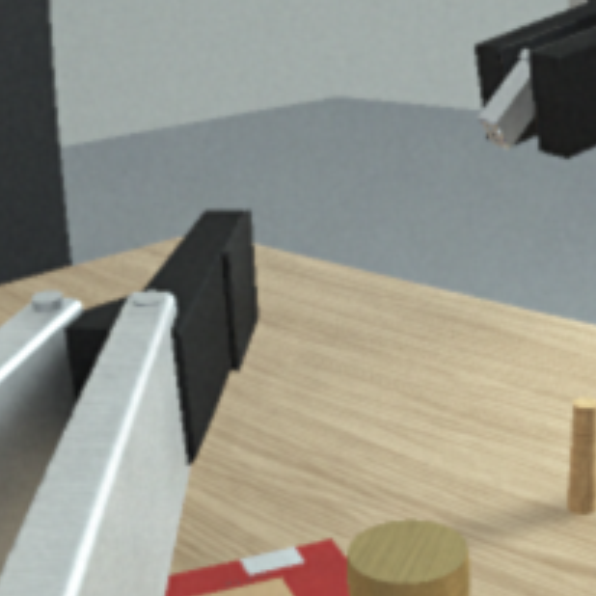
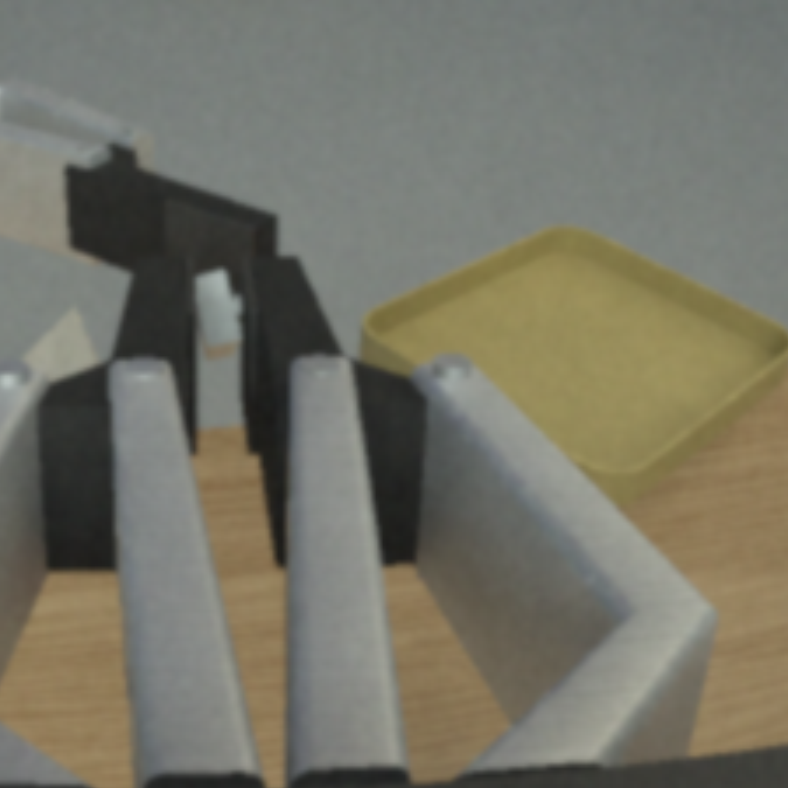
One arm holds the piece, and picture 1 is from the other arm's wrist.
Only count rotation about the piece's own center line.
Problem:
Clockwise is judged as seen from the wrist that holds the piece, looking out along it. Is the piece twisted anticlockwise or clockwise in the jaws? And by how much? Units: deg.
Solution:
anticlockwise, 12.9 degrees

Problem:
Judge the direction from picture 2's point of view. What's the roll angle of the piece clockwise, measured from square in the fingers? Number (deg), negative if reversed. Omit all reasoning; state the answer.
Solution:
-12.9

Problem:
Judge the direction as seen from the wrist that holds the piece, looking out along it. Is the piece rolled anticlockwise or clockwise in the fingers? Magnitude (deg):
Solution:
anticlockwise, 12.9 degrees

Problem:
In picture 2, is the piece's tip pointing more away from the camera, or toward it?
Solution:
away

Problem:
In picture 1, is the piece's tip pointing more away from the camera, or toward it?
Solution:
toward
